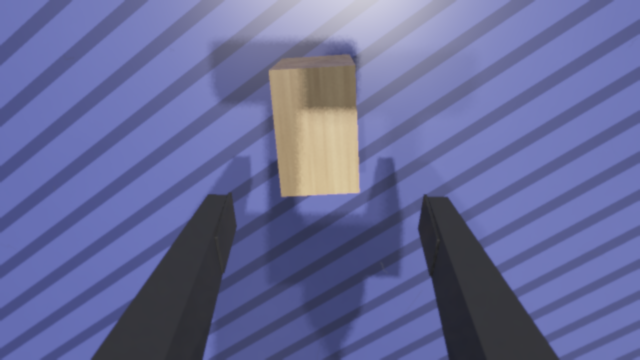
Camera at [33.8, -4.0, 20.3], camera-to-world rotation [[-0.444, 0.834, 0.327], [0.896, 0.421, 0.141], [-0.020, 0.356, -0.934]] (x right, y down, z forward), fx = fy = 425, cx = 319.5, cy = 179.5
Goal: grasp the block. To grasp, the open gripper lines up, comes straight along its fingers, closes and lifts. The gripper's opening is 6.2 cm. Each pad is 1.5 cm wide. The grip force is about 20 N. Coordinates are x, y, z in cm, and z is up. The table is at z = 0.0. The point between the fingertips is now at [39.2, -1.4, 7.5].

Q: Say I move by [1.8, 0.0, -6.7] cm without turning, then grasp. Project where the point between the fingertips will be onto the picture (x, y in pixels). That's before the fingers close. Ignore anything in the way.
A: [310, 182]

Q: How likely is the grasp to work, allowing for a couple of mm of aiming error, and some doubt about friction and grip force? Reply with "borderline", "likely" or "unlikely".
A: unlikely

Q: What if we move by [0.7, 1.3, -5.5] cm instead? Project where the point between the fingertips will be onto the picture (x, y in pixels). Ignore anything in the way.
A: [345, 184]

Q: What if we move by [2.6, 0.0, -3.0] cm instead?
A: [299, 229]

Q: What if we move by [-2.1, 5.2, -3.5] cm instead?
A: [463, 185]
